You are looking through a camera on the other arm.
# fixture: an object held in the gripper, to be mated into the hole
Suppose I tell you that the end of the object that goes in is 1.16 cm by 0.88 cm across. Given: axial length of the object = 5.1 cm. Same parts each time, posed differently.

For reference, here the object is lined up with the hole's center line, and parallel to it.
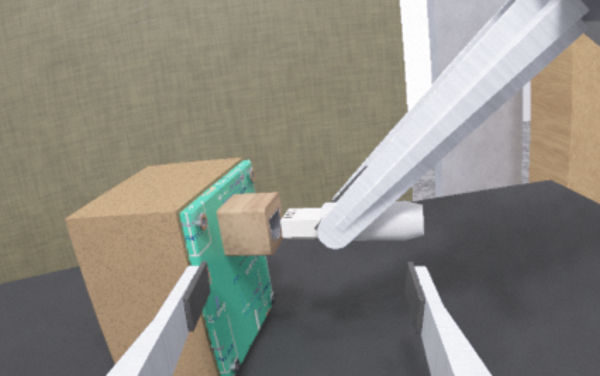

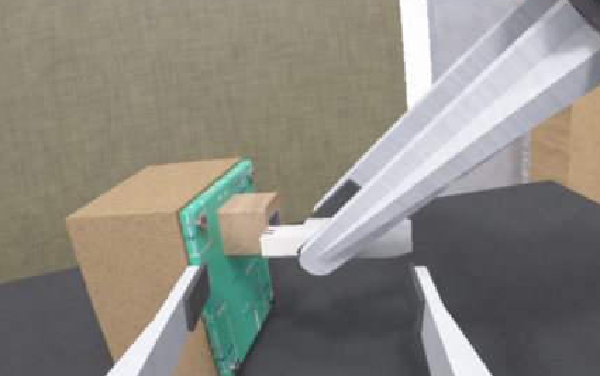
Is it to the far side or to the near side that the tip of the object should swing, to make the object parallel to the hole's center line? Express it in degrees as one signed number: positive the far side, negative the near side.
3
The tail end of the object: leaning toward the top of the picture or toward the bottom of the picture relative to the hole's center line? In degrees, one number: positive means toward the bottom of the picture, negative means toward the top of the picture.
-1
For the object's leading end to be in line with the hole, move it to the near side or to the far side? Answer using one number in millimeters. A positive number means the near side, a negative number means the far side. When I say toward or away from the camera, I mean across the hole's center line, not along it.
-13
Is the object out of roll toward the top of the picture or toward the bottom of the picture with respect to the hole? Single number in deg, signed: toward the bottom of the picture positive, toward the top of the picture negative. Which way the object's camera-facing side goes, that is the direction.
-4
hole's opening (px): (275, 223)
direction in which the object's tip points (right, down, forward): [-0.99, 0.03, 0.16]

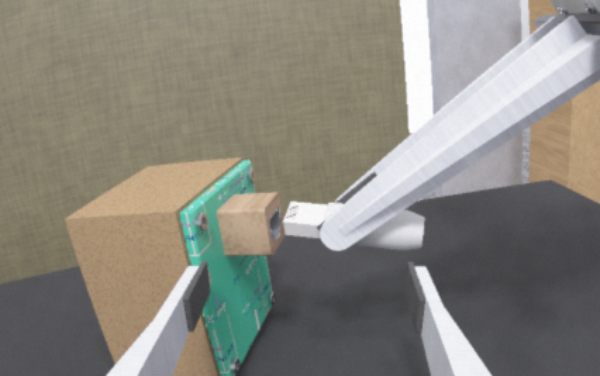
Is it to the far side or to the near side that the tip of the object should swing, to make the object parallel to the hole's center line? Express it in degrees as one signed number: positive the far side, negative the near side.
2
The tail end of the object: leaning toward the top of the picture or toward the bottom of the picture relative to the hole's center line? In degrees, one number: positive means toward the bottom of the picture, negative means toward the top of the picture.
7
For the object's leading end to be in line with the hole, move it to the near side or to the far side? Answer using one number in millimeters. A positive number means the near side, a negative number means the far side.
2
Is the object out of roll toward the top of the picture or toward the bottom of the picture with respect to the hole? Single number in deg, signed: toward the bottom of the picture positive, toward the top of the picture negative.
18
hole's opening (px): (275, 223)
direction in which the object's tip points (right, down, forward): [-0.98, -0.12, 0.15]

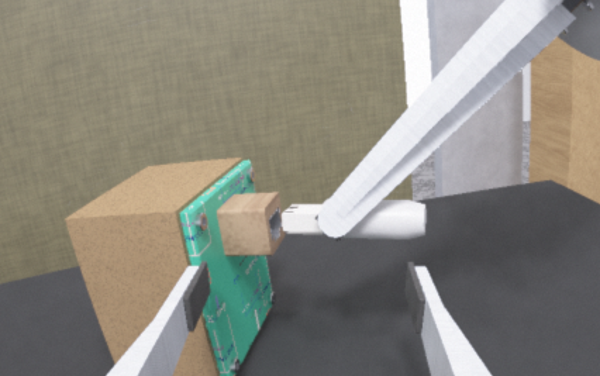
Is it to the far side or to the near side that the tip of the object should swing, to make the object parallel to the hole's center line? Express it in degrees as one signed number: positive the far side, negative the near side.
-3
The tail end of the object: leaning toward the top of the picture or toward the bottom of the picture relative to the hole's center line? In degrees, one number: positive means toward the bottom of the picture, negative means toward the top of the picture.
2
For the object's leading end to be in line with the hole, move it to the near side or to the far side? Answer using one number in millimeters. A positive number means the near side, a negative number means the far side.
-1
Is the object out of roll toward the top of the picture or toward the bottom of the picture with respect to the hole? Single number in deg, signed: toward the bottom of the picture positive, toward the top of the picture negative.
-4
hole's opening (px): (275, 223)
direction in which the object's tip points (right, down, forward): [-0.97, -0.04, 0.25]

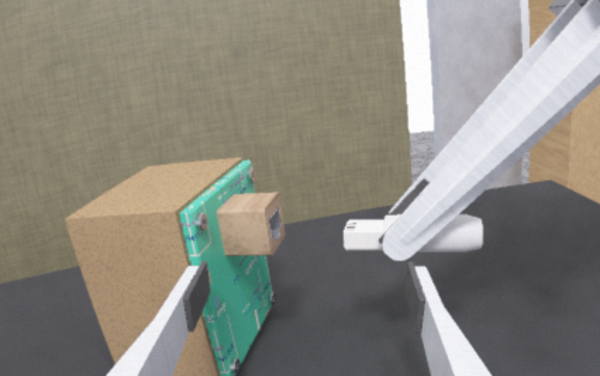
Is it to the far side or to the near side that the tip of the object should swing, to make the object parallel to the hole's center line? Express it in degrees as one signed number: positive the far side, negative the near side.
0
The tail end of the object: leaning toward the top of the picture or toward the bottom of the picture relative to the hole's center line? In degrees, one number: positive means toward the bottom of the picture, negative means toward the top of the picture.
0
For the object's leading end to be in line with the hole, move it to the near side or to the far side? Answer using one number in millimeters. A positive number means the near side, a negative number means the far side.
8
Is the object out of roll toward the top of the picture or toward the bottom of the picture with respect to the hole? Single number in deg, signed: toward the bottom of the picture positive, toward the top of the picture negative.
0
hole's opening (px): (275, 223)
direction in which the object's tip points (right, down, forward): [-0.98, 0.00, 0.21]

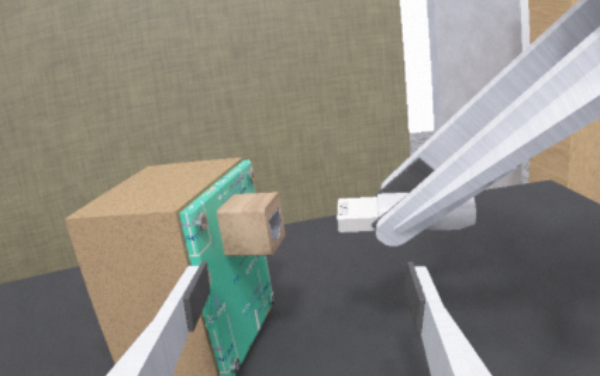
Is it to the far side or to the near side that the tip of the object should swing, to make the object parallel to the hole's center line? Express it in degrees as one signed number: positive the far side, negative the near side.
5
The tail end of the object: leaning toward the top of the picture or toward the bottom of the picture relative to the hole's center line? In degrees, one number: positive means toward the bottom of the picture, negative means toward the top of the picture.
-2
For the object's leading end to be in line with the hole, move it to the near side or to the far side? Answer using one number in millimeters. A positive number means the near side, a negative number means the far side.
6
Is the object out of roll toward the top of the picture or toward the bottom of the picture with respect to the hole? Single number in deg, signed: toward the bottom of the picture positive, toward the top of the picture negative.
19
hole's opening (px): (275, 223)
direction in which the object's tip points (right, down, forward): [-0.99, 0.04, 0.12]

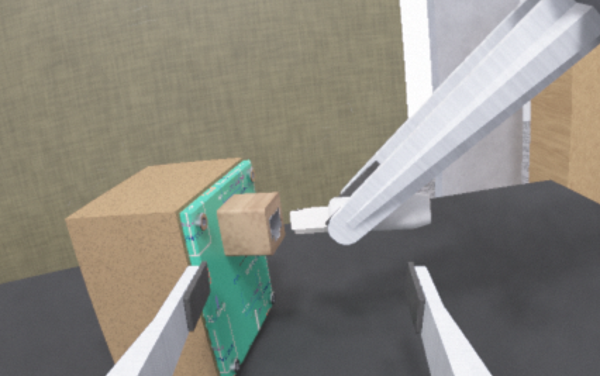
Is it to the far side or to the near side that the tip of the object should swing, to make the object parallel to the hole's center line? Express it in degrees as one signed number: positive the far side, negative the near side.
-1
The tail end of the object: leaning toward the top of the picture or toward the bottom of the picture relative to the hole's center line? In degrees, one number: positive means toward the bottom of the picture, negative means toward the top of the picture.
-3
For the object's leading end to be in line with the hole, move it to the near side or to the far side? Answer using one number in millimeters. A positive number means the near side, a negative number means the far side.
4
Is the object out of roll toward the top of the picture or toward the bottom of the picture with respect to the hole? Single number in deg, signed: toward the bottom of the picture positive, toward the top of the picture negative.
-16
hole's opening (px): (275, 223)
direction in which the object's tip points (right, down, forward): [-0.97, 0.05, 0.23]

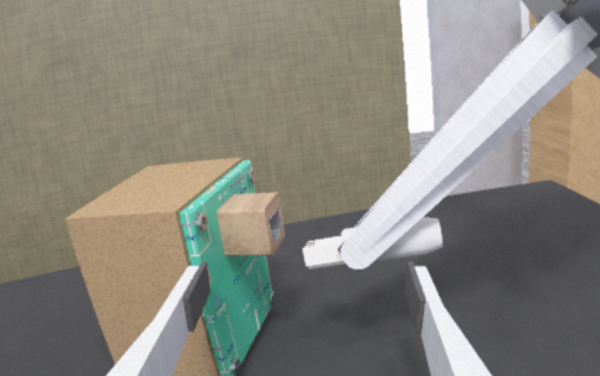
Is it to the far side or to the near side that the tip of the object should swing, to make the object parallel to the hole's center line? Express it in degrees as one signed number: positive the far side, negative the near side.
1
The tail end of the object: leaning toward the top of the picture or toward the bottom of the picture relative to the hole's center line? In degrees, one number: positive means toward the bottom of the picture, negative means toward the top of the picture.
-8
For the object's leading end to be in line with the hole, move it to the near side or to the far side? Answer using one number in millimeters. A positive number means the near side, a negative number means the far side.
5
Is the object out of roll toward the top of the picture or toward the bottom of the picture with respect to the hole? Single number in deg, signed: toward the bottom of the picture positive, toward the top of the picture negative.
-10
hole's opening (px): (275, 223)
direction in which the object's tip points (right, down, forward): [-0.97, 0.15, 0.19]
